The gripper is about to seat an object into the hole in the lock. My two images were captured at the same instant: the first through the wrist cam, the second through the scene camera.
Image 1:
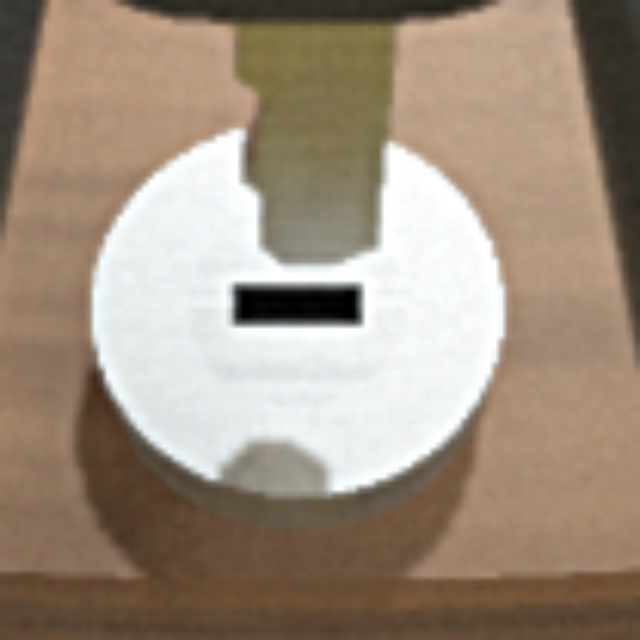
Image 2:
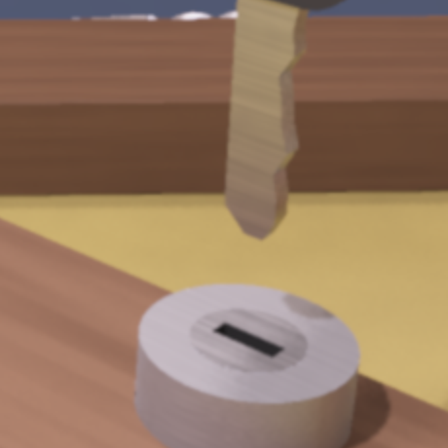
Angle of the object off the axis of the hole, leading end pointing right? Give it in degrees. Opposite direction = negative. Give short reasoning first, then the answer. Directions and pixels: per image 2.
Leading end at (258, 232)
30 mm back along its center line: (275, 4)
If it were straight, that would be at (280, 1)
The difference has a component of 5.2 px left
At about 8.99 px/mm, that's 5.2 / 8.99 = 0.6 mm
Its upper end leans asin(0.6 / 30) = 1° that way, so its leading end points right
Answer: 1
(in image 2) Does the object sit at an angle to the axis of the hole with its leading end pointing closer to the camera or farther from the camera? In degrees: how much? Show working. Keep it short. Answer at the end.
Leading end at (258, 232)
30 mm back along its center line: (275, 4)
If it were straight, that would be at (280, 1)
The difference has a component of 3.2 px closer to the camera
At about 3.06 px/mm, that's 3.2 / 3.06 = 1.0 mm
Its upper end leans asin(1.0 / 30) = 2° that way, so its leading end points farther from the camera
Answer: farther, 2°
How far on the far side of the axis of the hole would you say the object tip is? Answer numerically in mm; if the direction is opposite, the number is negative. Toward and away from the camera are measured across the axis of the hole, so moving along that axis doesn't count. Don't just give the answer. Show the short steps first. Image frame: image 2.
Image 2: leading end at (258, 232), hole at (248, 340)
Image 1: leading end at (307, 248), hole at (296, 304)
Let g be the gap along the axis, d the offset away from image 2's camera, and s the offset to the right in image 2
s ≈ 0.1 mm
In image 2 it looks 12.9 mm out along the axis: 0.85 g + 0.53 d = 12.9
In image 1 it looks 3.4 mm out along the axis: 0.33 g - 0.83 d - 0.45 s = 3.4
Solving: g = 14.2 mm, d = 1.5 mm
Answer: 1.5
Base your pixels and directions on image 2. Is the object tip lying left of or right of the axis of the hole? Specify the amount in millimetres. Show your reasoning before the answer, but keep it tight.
Leading end at (258, 232), hole at (248, 340)
Gap along the axis ≈ 14.3 mm
Pushed straight in, it lands at (249, 333)
Its miss has a component of 0.4 px right
Scale that way ≈ 8.25 px/mm
Offset = 0.4 / 8.25 = 0.0 mm
Answer: 0.0 mm
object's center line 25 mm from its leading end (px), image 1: (307, 52)
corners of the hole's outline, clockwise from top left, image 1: (230, 283), (363, 283), (364, 325), (229, 324)
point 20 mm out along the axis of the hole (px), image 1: (295, 192)
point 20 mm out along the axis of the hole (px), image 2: (261, 196)
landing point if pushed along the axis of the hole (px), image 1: (307, 323)
